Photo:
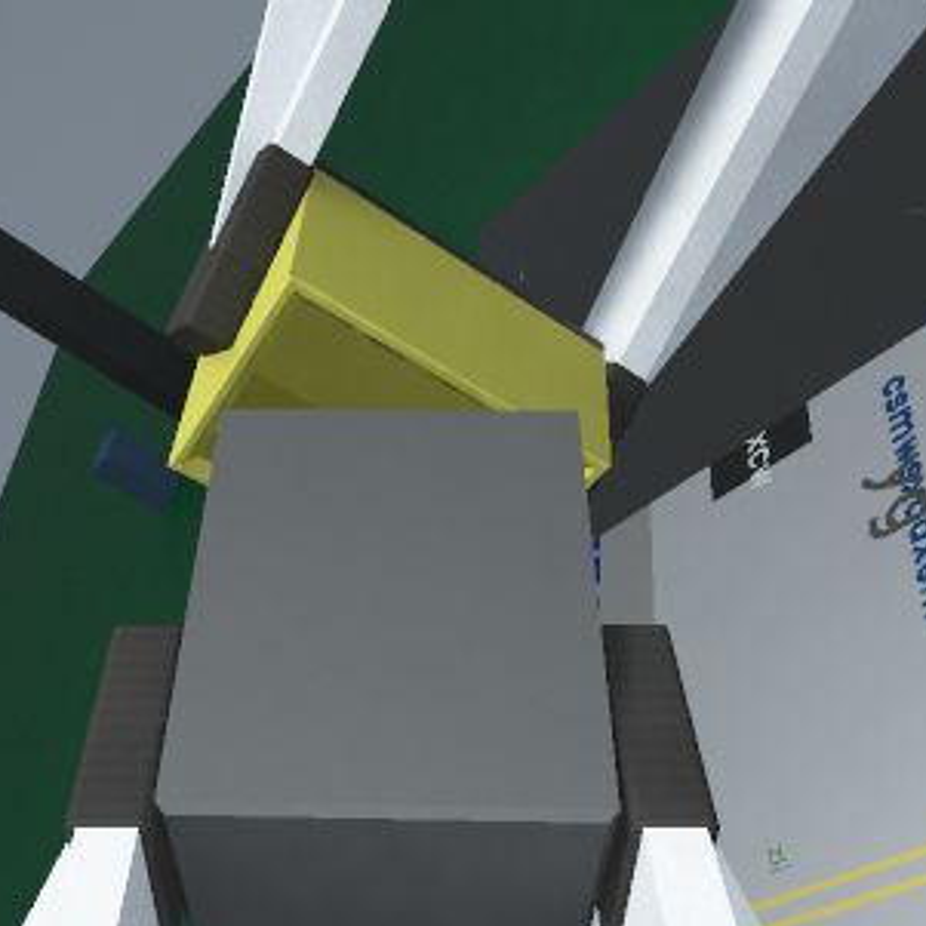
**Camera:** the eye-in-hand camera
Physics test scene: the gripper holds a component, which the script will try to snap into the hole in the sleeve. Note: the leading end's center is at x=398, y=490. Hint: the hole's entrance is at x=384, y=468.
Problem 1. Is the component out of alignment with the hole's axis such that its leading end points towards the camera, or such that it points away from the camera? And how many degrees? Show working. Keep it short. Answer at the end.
If it were straight, the component would be seen about 40° from end-on
It's seen about 41° from end-on
Its back end leans 41 - 40 = 1° away from the camera, so its leading end points towards the camera
=> Towards, 1°
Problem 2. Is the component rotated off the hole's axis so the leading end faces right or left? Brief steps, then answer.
Leading end at x=398, y=490
50 mm back along its center line: x=386, y=877
If it were straight, that would be at x=357, y=867
The difference has a component of 29.9 px right
At about 11.63 px/mm, that's 29.9 / 11.63 = 2.6 mm
Its back end leans asin(2.6 / 50) = 3° that way, so its leading end points left
=> Left
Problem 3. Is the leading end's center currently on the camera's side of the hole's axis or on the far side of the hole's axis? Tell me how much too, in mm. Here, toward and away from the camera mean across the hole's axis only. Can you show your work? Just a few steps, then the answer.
Leading end at x=398, y=490, hole at x=384, y=468
Gap along the axis ≈ 23.5 mm
Pushed straight in, it lands at x=412, y=366
Its miss has a component of 103.9 px towards the camera
Scale that way ≈ 6.51 px/mm
Offset = 103.9 / 6.51 = 16.0 mm
=> Camera's side, 16.0 mm
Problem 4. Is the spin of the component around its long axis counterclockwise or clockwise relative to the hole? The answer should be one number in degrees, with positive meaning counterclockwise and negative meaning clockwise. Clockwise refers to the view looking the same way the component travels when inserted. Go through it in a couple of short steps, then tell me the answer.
Across its leading end, its midline runs from x=240, y=488 to x=558, y=491
Matched to the hole, that would run from x=258, y=419 to x=526, y=554
So it's rolled about 33° counterclockwise
=> 33
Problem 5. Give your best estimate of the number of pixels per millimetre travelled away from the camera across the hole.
6.0
